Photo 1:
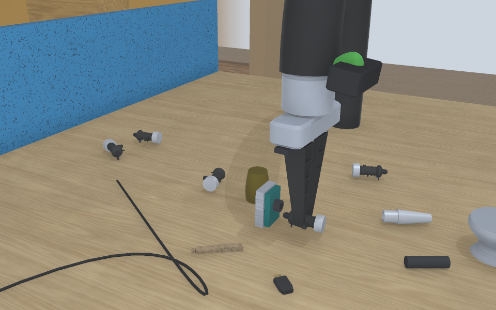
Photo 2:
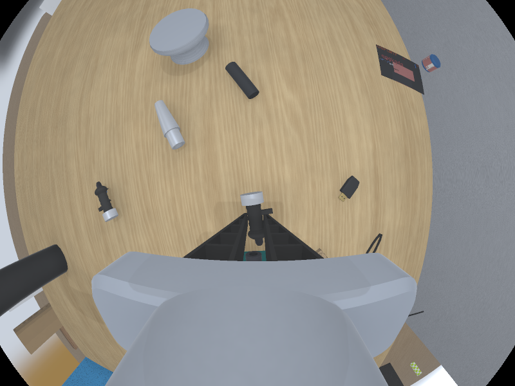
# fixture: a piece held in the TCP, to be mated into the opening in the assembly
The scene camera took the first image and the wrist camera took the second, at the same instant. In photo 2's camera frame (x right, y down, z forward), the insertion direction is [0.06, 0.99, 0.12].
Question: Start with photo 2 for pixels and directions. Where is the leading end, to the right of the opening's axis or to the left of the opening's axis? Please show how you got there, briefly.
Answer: Leading end at (259, 244), opening at (253, 254)
Gap along the axis ≈ 6.5 mm
Pushed straight in, it lands at (260, 250)
Its miss has a component of 6.9 px to the right
Scale that way ≈ 1.04 px/mm
Offset = 6.9 / 1.04 = 6.6 mm
=> right

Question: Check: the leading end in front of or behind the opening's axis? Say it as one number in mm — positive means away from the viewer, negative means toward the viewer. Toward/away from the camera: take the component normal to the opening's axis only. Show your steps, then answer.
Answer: Photo 2: leading end at (259, 244), opening at (253, 254)
Photo 1: leading end at (283, 214), opening at (281, 206)
Let g be the gap along the axis, d the offset away from photo 2's camera, and s the offset to the right in photo 2
s ≈ 6.6 mm
In photo 2 it looks 8.6 mm out along the axis: 0.9 g + 0.43 d - 0.01 s = 8.6
In photo 1 it looks 9.0 mm across the axis (down is positive): 0.83 d + 0.56 s = 9.0
Solving: g = 6.6 mm, d = 6.4 mm
=> 6.4

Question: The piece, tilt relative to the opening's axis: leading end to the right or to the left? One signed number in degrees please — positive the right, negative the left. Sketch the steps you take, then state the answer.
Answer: Leading end at (259, 244)
50 mm back along its center line: (251, 193)
If it were straight, that would be at (256, 193)
The difference has a component of 5.3 px to the left
At about 1.1 px/mm, that's 5.3 / 1.1 = 4.8 mm
Its rear end leans asin(4.8 / 50) = 6° that way, so its leading end points to the right
=> 6
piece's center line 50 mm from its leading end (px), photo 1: (323, 224)
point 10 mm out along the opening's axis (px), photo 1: (288, 208)
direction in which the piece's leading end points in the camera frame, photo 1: [-0.91, -0.18, 0.37]
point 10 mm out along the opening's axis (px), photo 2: (252, 244)
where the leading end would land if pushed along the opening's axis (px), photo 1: (278, 213)
